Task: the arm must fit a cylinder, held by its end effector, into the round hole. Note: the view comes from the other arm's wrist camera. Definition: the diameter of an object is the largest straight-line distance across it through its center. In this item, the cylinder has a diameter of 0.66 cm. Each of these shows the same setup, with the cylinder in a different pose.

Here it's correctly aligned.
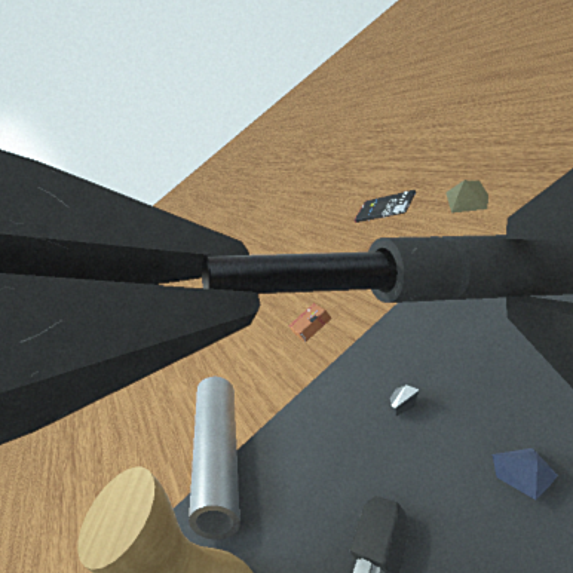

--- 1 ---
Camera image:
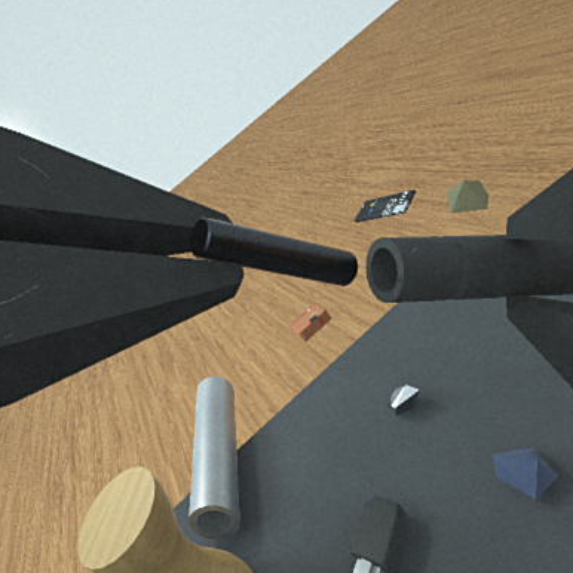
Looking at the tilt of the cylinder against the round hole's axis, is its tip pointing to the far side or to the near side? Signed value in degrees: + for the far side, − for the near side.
17.3

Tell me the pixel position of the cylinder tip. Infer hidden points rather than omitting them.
(345, 268)

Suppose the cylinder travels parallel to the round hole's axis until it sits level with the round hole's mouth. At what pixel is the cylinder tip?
(365, 268)

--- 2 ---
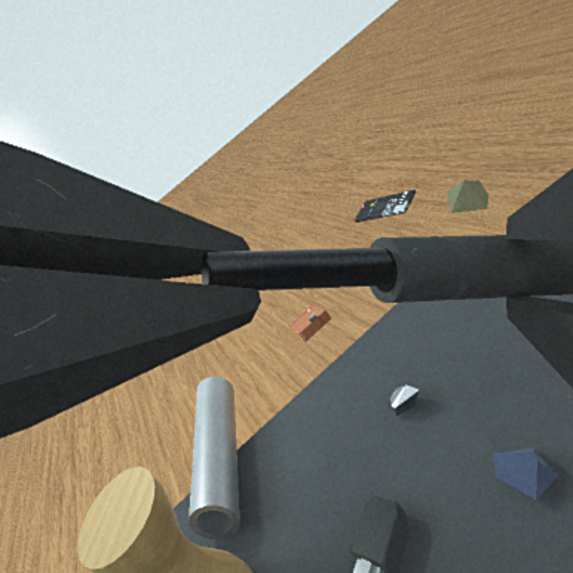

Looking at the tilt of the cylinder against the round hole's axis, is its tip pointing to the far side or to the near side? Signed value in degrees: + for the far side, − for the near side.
0.0

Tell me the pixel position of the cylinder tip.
(382, 266)

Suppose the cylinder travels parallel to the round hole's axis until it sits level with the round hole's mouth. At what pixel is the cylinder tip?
(388, 266)

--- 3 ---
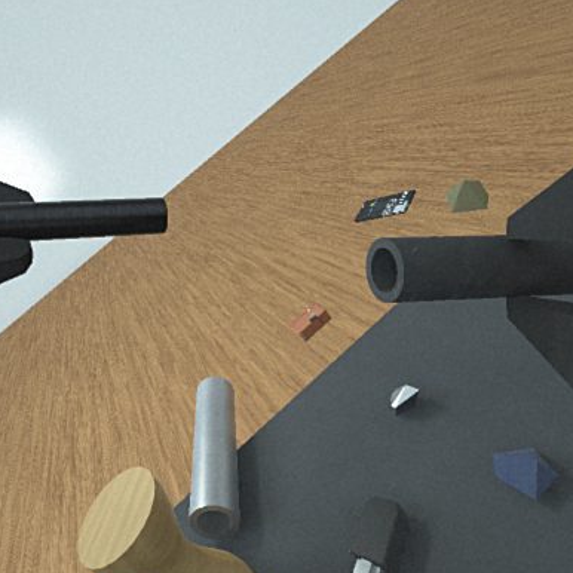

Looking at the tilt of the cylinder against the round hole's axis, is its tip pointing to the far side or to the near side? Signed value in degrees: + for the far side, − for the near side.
5.6

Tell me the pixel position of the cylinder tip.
(164, 215)

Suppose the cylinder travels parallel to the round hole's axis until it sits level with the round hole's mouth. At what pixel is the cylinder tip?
(358, 212)

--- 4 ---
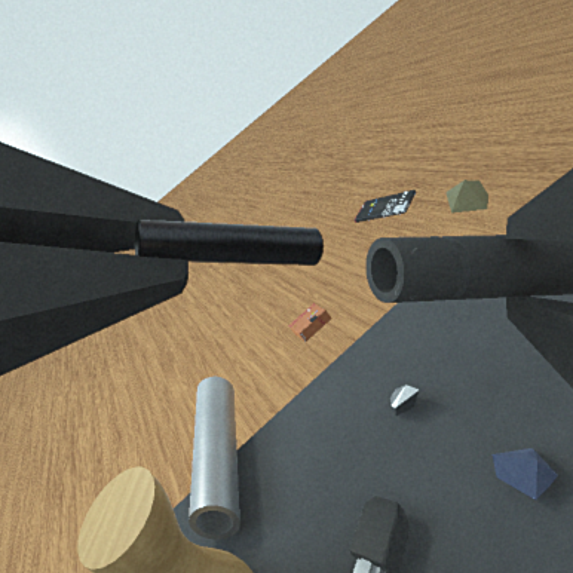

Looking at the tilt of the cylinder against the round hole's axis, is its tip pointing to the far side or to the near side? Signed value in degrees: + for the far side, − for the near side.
4.3

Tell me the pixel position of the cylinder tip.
(315, 246)

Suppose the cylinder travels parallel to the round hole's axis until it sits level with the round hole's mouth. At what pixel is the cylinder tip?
(378, 245)

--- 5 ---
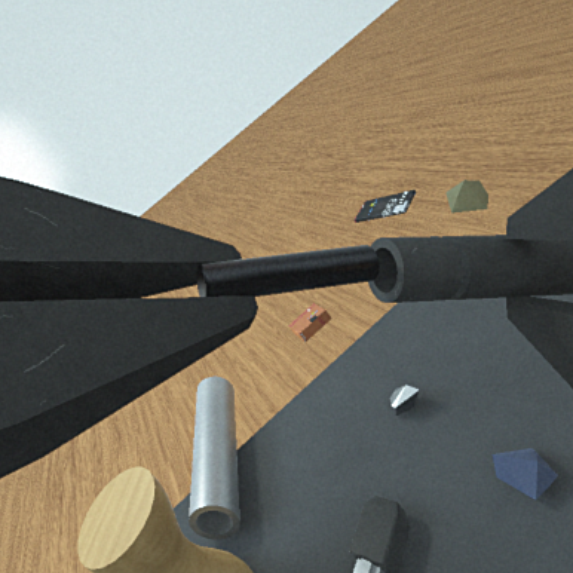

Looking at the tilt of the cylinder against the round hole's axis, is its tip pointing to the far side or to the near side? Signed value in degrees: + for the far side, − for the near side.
2.9

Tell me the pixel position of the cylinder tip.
(369, 262)

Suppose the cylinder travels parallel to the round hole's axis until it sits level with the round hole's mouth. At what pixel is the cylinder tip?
(376, 262)

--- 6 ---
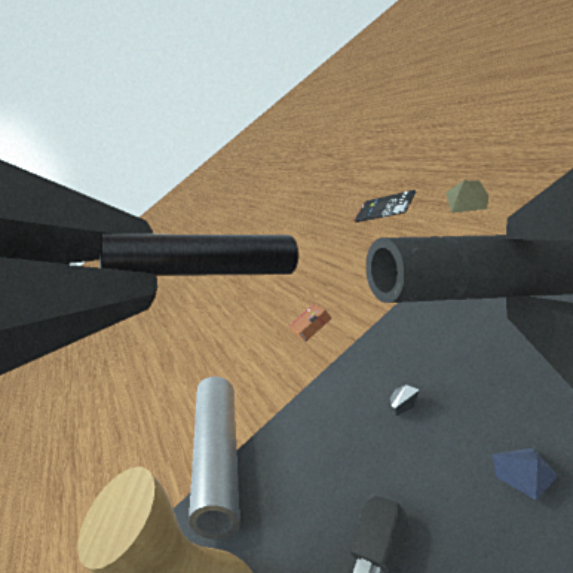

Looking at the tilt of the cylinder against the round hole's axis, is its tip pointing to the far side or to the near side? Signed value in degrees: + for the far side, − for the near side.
2.7

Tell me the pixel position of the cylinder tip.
(290, 254)

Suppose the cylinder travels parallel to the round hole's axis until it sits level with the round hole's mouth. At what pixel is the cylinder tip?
(388, 251)
